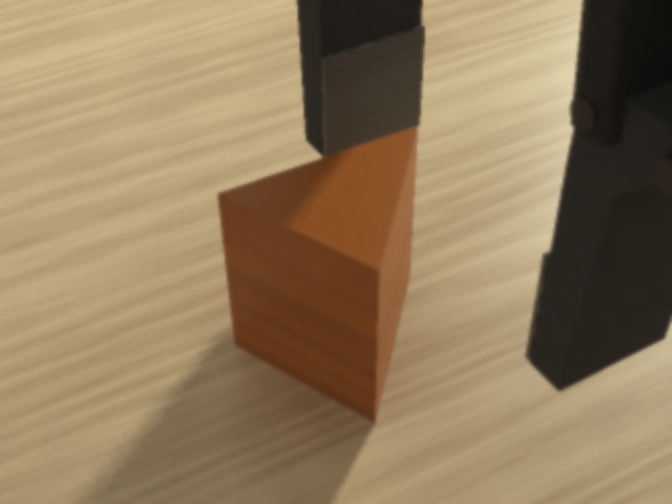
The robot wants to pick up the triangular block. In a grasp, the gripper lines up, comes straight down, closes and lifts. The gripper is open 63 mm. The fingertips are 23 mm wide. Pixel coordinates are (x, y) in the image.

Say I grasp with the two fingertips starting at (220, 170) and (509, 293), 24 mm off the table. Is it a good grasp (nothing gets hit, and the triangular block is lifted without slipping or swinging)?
Yes.
